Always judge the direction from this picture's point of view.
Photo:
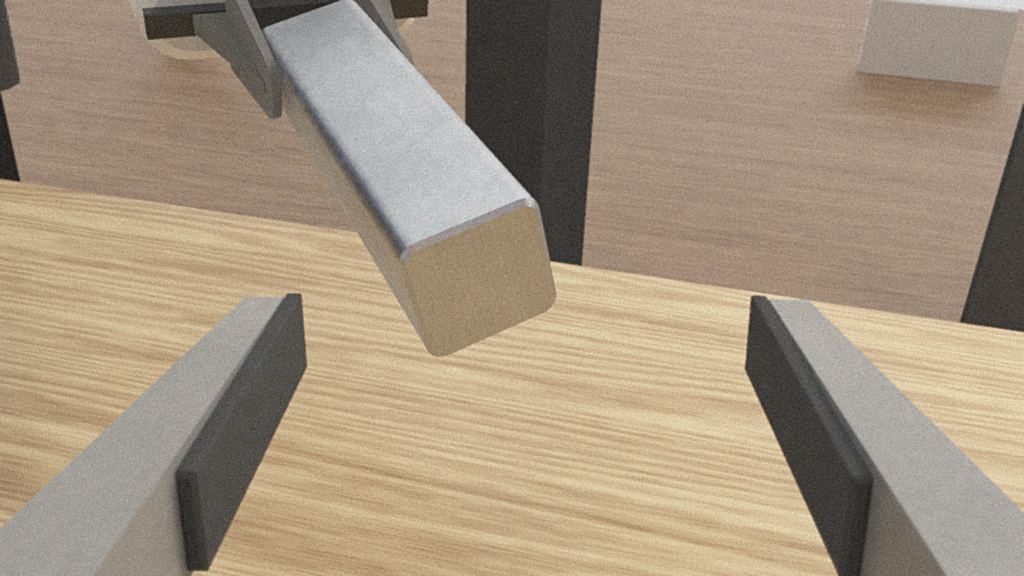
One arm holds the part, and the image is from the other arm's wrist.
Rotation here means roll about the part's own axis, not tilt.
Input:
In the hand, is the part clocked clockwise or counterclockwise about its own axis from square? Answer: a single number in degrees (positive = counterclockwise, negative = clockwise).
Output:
15
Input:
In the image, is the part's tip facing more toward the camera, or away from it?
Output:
Toward
